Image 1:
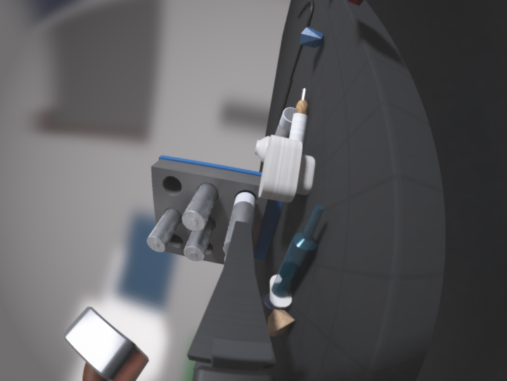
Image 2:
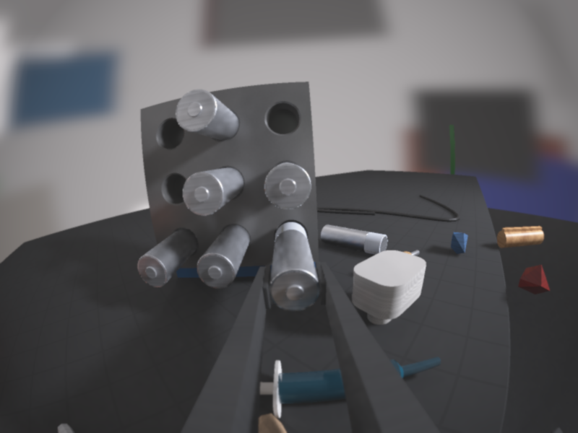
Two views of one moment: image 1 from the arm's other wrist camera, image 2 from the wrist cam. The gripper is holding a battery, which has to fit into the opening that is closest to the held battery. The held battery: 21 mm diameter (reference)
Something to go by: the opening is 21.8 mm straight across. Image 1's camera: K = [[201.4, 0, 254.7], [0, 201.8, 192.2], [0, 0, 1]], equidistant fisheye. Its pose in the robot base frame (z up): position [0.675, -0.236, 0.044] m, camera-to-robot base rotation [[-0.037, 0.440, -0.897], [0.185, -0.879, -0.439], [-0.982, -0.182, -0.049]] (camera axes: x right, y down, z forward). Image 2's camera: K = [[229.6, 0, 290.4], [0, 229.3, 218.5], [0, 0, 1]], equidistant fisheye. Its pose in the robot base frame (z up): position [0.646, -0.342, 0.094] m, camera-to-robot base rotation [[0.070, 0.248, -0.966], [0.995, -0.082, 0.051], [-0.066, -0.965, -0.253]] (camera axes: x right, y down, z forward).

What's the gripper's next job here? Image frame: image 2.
It's lined up and straight, so push it straight in.
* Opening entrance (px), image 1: (245, 200)
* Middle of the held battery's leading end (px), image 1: (245, 201)
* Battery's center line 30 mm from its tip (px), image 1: (242, 218)
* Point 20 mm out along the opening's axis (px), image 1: (244, 211)
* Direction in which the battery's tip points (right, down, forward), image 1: [0.05, -0.48, 0.87]
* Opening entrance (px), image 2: (291, 236)
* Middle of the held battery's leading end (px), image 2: (290, 236)
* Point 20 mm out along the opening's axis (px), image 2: (291, 246)
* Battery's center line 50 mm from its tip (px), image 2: (293, 269)
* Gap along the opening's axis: 2.0 mm
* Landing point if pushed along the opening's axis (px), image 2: (290, 235)
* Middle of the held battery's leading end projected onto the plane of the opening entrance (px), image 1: (245, 200)
